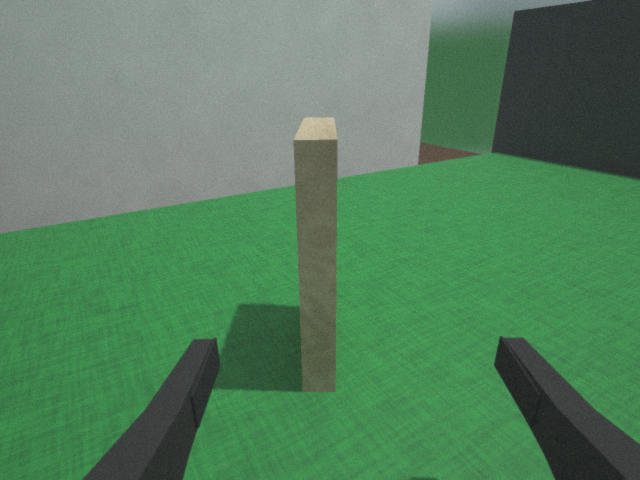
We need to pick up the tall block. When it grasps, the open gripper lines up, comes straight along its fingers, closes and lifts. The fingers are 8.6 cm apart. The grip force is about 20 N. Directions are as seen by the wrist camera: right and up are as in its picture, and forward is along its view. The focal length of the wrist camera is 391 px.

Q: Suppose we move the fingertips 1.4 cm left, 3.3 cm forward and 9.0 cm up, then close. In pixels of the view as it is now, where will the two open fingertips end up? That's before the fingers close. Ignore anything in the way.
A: (204, 100) and (422, 98)

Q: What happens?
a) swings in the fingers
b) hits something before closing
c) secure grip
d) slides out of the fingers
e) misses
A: e

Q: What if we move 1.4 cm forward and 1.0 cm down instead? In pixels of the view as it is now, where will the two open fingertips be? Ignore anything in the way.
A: (229, 368) and (477, 367)

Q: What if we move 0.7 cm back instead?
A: (212, 358) and (507, 357)

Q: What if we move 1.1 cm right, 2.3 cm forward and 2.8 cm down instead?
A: (264, 408) and (497, 408)

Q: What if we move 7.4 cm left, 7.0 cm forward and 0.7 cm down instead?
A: (103, 324) and (279, 323)

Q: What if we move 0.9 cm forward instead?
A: (225, 343) and (484, 342)

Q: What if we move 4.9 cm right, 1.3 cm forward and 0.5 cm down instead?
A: (369, 355) and (621, 354)

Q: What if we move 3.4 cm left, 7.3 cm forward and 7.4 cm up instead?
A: (188, 160) and (361, 159)
